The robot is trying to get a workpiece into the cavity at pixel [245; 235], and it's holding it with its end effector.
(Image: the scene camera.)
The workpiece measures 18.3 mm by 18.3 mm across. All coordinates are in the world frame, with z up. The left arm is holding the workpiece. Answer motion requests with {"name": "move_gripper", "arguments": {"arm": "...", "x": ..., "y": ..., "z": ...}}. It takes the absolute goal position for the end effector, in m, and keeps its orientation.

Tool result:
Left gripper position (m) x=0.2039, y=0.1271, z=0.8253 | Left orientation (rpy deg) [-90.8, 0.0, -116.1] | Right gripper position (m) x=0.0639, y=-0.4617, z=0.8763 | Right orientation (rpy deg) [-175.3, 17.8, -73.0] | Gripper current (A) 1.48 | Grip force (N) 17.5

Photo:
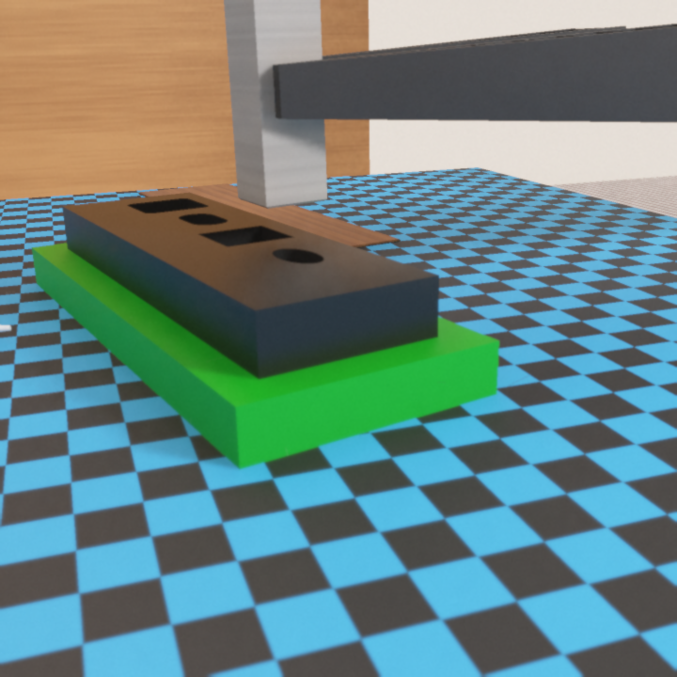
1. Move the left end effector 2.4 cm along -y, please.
{"name": "move_gripper", "arguments": {"arm": "left", "x": 0.2039, "y": 0.1031, "z": 0.8253}}
